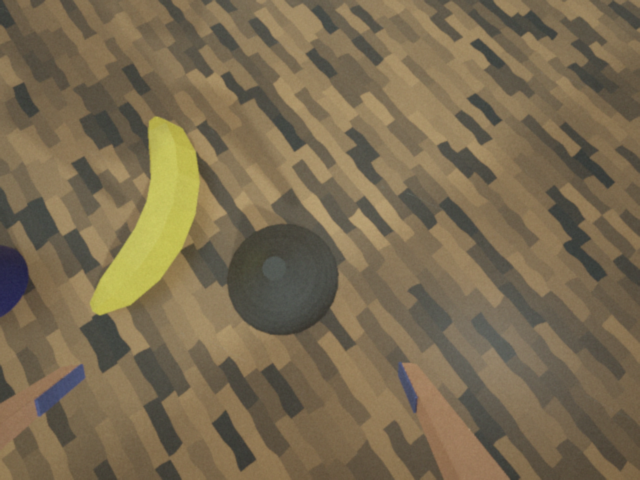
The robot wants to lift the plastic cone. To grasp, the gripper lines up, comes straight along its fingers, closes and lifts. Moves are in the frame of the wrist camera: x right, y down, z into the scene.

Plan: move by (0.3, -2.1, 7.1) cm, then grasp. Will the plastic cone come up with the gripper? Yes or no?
No
